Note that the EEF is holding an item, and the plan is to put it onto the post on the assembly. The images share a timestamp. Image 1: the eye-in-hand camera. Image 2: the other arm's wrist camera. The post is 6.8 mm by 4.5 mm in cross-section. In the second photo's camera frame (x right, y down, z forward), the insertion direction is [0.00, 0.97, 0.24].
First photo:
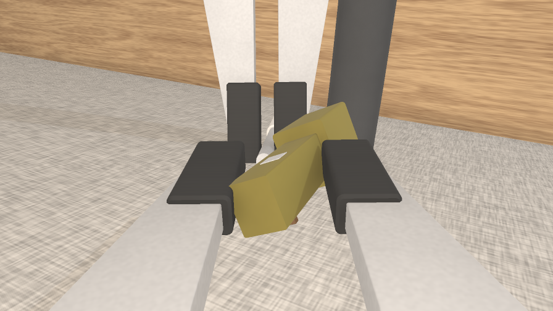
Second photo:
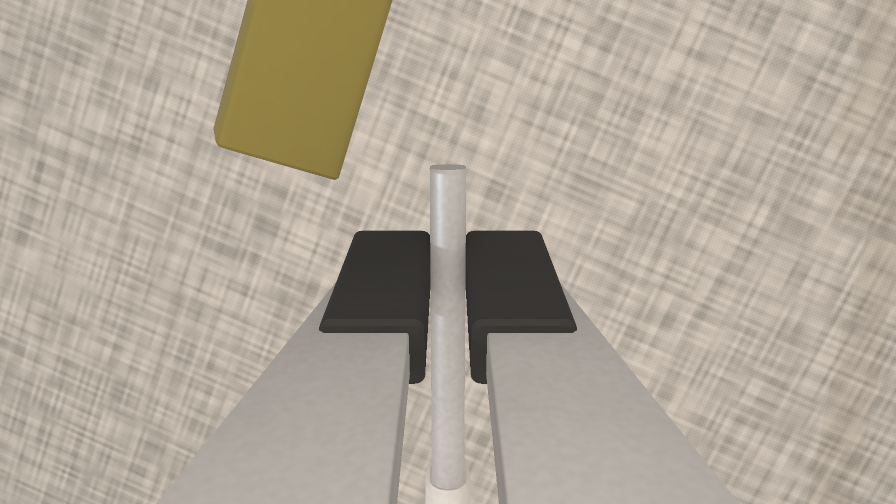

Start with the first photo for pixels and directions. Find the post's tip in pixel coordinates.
(264, 164)

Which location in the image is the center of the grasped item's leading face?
(332, 133)

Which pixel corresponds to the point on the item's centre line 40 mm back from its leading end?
(277, 186)

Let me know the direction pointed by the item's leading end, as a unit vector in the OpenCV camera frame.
[0.38, -0.29, 0.88]

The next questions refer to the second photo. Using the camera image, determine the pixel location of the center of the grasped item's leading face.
(272, 154)

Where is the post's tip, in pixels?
(448, 166)

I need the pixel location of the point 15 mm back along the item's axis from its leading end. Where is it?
(311, 17)

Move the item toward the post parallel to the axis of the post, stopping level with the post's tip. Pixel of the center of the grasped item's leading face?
(273, 176)

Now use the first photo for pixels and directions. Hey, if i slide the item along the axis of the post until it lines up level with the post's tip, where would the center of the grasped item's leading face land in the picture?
(331, 131)

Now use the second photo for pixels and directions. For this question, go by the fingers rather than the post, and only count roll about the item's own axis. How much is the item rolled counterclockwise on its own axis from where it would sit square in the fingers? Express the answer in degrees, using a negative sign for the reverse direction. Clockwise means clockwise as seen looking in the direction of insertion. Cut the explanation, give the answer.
22

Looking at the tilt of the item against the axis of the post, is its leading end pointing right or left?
Left

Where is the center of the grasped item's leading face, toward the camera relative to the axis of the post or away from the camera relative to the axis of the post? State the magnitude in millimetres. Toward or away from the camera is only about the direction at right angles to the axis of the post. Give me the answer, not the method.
Toward, 7.0 mm

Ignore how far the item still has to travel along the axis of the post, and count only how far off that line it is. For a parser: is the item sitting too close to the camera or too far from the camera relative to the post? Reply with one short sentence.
It is too close to the camera.

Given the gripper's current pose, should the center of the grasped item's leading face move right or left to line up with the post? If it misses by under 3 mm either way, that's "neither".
Right

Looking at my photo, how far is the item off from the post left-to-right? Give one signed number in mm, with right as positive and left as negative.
-20.2 mm

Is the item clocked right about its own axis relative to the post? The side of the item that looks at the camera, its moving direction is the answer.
Yes

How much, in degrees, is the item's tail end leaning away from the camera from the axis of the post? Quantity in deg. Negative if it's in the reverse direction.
1

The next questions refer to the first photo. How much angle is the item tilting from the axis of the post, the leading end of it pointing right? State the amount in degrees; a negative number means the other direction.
18
